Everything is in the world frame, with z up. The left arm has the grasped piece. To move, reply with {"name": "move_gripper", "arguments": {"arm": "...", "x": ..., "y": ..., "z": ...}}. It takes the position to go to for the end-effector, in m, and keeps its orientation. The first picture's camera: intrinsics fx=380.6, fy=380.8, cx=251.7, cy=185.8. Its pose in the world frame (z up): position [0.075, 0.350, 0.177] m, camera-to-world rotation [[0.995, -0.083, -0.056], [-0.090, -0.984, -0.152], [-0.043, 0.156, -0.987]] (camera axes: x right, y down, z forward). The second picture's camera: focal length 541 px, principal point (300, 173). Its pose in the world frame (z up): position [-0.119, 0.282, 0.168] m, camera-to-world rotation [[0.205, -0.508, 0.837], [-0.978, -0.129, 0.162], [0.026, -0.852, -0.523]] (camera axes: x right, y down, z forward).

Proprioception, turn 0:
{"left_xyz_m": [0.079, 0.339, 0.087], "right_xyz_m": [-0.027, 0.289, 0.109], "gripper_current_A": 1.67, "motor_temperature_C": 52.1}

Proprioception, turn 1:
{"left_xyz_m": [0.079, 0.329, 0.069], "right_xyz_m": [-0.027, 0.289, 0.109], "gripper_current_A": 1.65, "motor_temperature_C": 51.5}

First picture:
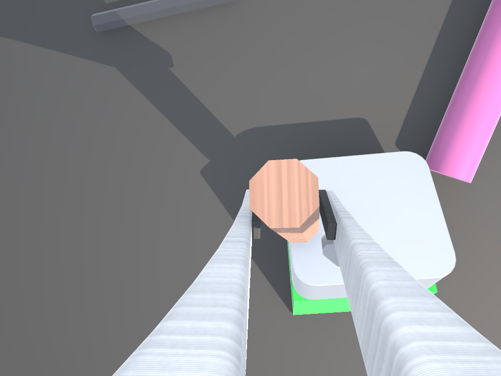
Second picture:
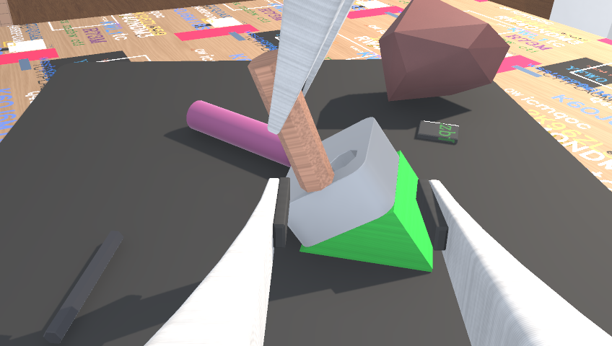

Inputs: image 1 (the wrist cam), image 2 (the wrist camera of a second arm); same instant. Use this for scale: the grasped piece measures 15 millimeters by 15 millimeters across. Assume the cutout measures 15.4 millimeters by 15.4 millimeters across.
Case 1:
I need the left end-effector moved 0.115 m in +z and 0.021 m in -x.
{"name": "move_gripper", "arguments": {"arm": "left", "x": 0.058, "y": 0.329, "z": 0.184}}
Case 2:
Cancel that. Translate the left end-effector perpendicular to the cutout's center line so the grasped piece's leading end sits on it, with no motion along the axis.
{"name": "move_gripper", "arguments": {"arm": "left", "x": 0.094, "y": 0.322, "z": 0.074}}
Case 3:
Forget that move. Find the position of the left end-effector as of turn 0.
[0.079, 0.339, 0.087]
